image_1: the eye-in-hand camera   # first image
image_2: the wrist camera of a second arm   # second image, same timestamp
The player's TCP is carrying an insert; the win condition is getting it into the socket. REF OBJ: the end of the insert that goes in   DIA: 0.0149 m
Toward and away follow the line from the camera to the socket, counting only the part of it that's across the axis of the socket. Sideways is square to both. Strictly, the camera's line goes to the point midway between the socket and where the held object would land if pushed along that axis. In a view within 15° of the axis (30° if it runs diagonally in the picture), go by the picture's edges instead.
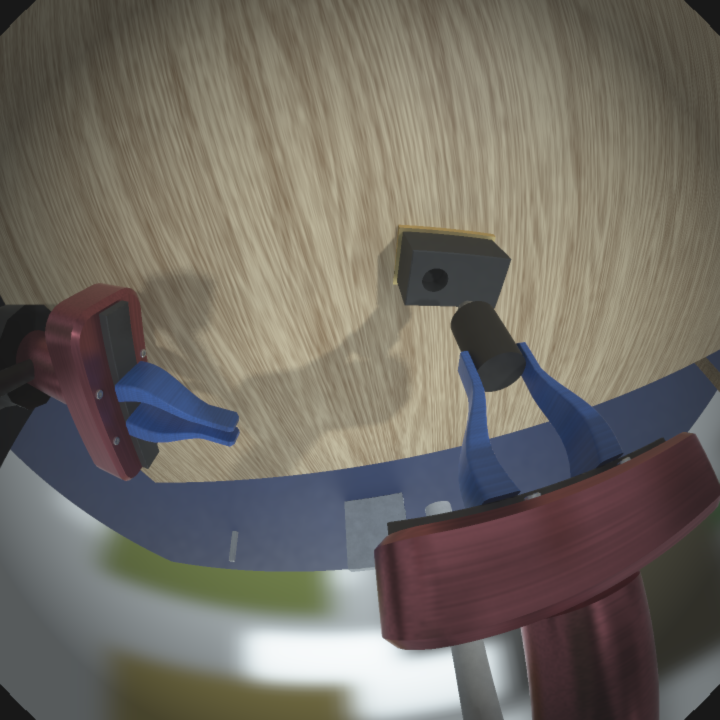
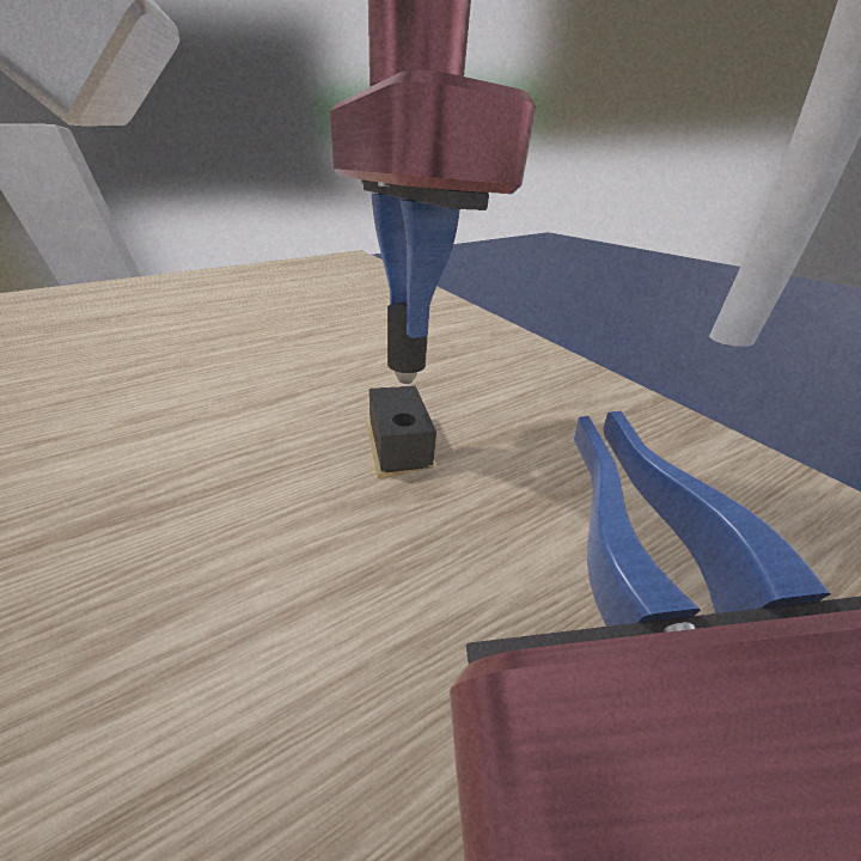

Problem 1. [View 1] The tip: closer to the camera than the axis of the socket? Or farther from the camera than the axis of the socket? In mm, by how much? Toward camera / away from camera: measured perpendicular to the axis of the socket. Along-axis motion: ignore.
9 mm farther
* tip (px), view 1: (465, 307)
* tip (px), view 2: (405, 380)
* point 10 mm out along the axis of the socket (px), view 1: (440, 289)
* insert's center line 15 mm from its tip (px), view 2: (406, 359)
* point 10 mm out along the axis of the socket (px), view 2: (404, 407)
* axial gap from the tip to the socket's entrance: 23 mm
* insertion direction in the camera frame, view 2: [-0.07, 0.81, 0.58]
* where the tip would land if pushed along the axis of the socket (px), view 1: (452, 285)
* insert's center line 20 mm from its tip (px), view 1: (479, 331)
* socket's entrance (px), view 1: (435, 280)
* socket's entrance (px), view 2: (404, 419)
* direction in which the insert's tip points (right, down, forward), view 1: [-0.07, -0.70, 0.71]
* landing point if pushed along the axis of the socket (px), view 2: (404, 410)
